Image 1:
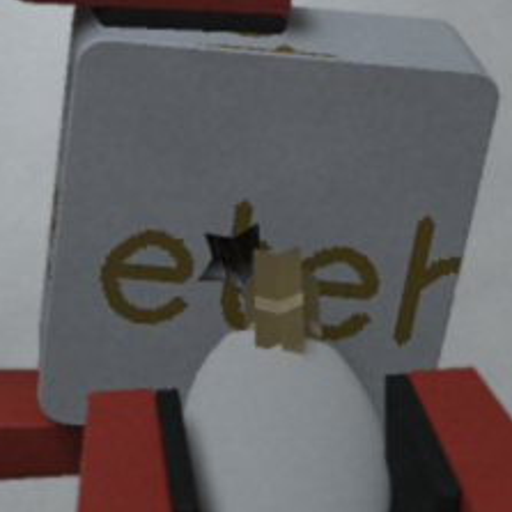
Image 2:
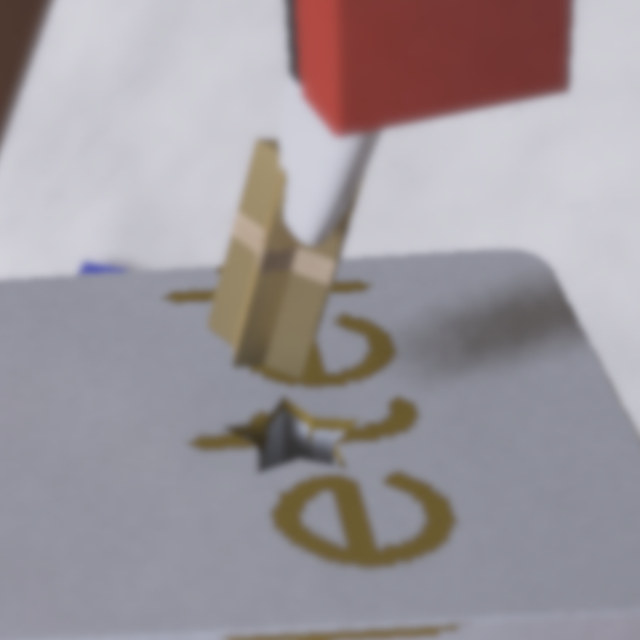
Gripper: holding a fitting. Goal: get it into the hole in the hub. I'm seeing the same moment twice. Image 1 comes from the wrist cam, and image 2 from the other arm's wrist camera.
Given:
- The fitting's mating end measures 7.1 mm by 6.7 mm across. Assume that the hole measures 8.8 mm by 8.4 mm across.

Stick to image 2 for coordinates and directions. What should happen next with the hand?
Swing the fitting's rear end 13 deg left and 3 deg farther from the camera, pivoting on its tip. Twist it 3 deg counterclockwise, as seen from its rear end. Move the fitting 0.20 cm right and 0.31 cm closer to the camera. Then push it straight in.
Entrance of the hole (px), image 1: [237, 260]
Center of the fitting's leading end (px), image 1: [279, 270]
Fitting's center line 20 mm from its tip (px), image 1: [284, 414]
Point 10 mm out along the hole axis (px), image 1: [249, 307]
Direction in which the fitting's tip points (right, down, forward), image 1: [0.12, -0.59, 0.80]
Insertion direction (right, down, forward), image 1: [0.03, -0.41, 0.91]
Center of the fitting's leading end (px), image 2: [261, 346]
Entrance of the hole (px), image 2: [293, 436]
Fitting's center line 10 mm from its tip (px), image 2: [299, 215]
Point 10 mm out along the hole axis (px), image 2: [295, 299]
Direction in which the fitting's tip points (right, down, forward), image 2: [-0.14, 0.83, 0.55]
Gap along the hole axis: 0.46 cm
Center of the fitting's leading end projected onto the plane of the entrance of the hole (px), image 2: [261, 407]
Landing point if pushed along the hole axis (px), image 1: [273, 249]
